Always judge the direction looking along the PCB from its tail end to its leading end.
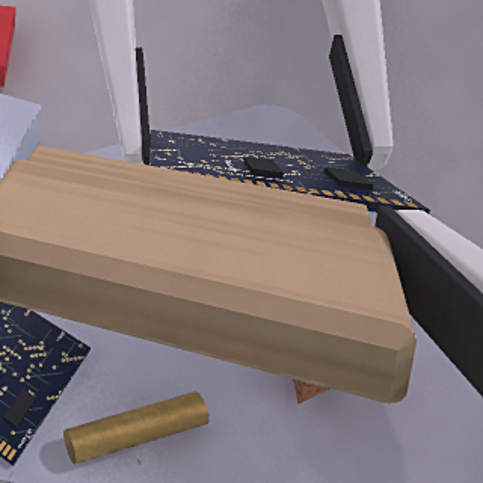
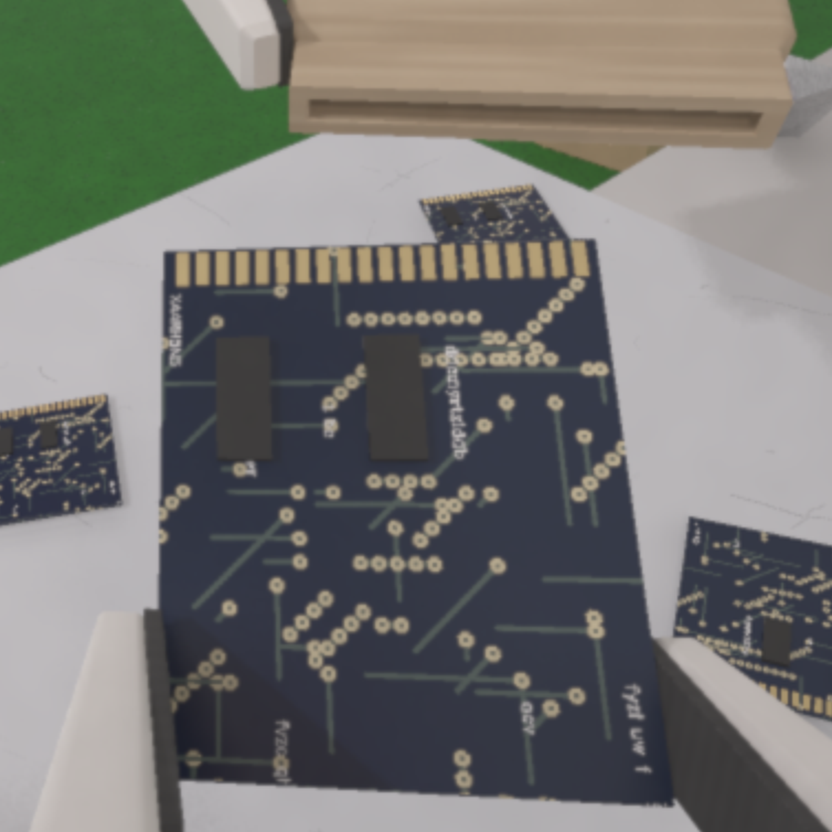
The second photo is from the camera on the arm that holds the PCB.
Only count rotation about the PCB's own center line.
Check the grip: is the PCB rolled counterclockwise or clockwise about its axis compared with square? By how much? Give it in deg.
9.6° counterclockwise
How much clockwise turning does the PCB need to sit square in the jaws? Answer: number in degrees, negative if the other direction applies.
9.6
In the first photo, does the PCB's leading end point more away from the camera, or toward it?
toward
